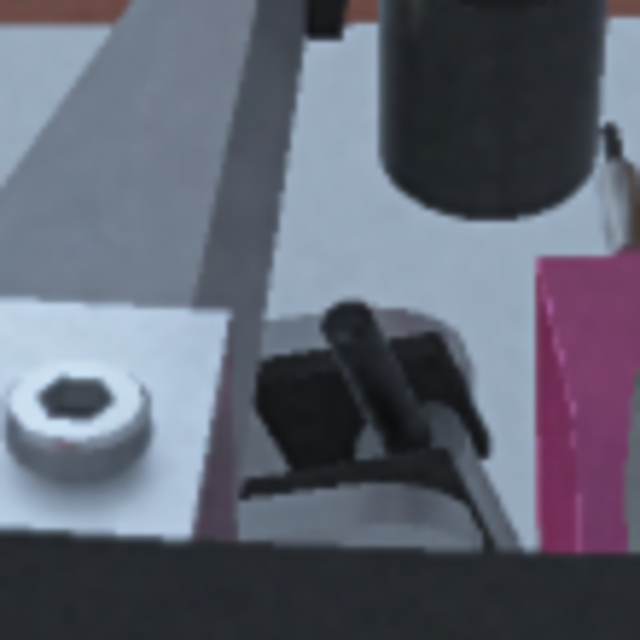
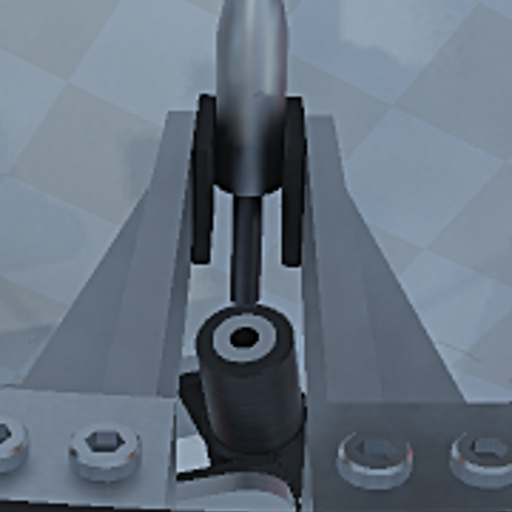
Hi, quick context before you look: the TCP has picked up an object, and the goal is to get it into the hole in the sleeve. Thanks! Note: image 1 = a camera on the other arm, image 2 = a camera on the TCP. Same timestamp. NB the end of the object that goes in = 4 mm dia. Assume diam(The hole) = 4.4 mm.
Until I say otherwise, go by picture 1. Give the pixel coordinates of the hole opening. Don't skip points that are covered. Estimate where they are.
(487, 150)
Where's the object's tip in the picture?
(344, 316)
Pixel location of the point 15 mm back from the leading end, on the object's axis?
(400, 425)
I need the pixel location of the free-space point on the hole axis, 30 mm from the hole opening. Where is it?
(476, 440)
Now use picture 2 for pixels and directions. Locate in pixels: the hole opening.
(244, 338)
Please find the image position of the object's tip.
(244, 302)
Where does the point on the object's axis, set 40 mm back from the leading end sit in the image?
(253, 18)
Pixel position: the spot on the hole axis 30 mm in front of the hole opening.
(220, 191)
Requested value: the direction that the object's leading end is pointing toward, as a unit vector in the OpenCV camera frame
[-0.02, 0.97, 0.26]
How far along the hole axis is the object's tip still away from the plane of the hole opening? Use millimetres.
18.5 mm
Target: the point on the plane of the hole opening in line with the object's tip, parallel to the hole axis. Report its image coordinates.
(258, 387)
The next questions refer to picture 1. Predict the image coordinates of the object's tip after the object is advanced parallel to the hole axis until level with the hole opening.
(342, 130)
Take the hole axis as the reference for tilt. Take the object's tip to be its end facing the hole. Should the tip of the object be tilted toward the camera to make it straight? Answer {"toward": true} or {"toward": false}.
{"toward": false}
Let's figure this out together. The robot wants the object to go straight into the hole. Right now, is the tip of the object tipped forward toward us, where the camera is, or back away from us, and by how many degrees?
Forward toward us, 8 degrees.
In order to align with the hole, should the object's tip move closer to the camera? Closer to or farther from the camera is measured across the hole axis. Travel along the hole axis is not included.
yes
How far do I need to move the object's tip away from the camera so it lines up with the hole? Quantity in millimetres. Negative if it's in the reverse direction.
-1.8
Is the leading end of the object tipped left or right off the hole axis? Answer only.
left
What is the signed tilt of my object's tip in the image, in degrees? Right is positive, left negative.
-16°
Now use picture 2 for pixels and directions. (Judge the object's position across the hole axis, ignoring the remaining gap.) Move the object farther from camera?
Yes
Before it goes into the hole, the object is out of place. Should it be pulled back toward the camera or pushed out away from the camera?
Pushed out
